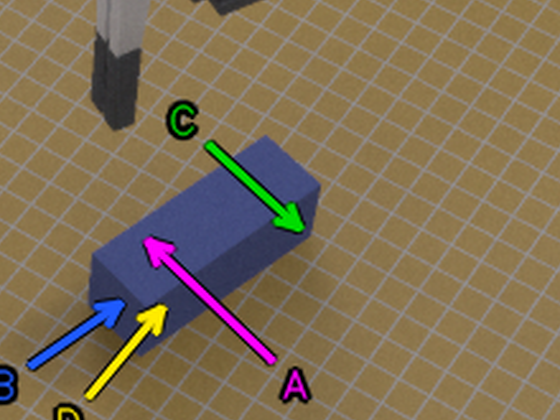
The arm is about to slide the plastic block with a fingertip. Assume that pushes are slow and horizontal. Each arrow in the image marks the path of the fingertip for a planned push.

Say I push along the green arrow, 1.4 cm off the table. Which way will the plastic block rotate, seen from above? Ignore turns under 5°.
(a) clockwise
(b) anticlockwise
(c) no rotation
a
